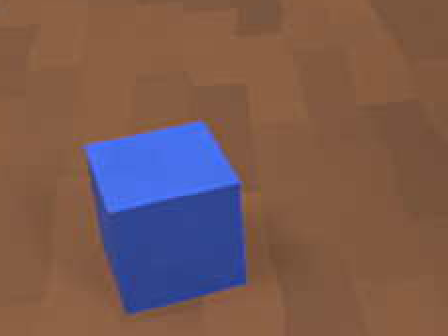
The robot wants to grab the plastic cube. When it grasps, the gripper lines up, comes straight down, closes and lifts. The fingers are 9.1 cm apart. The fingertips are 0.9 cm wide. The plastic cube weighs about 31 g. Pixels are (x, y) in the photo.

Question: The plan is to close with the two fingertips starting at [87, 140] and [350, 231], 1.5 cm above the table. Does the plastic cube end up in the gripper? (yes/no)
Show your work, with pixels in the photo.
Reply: Way in: clear.
The fingers overlap it by 1.7 cm from their tips.
They meet a corner or a slope.
That's too steep for friction to hold.
Answer: no
